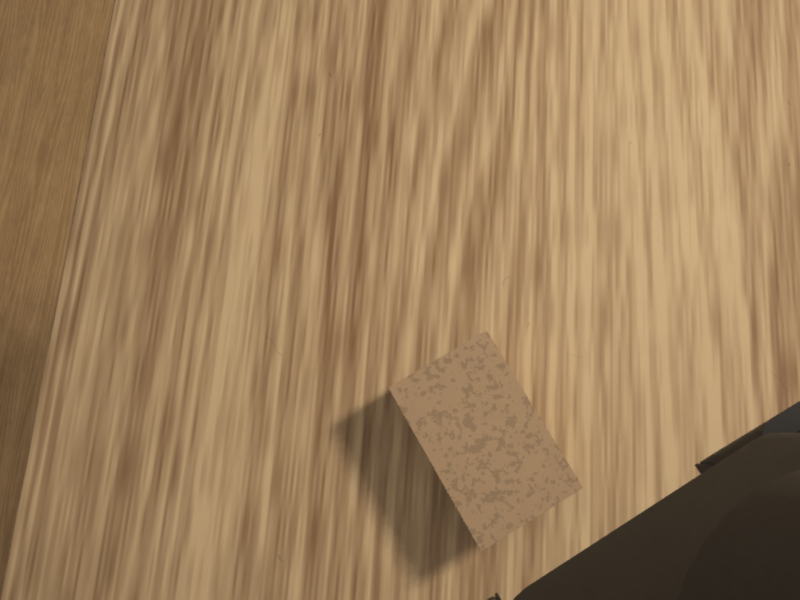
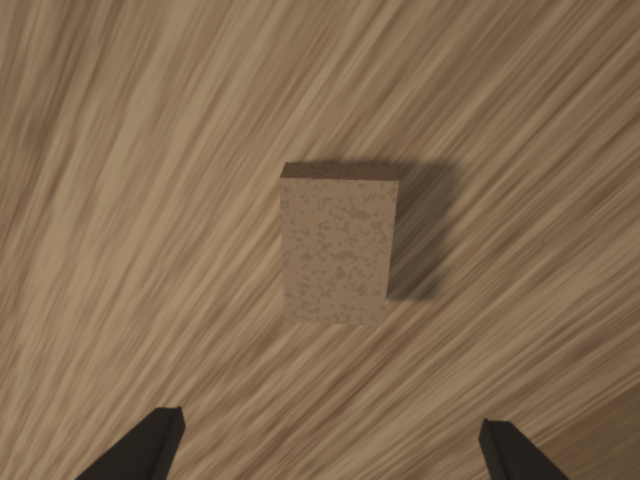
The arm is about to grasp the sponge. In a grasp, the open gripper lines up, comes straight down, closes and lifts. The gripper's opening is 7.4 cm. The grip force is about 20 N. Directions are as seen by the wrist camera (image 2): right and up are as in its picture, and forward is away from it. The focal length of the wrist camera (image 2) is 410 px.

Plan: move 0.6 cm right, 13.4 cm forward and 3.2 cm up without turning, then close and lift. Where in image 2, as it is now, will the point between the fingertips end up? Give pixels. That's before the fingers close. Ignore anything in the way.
(335, 263)

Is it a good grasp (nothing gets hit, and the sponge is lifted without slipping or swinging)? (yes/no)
no

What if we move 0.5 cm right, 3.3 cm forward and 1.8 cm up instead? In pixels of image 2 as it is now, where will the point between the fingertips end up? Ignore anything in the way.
(341, 324)
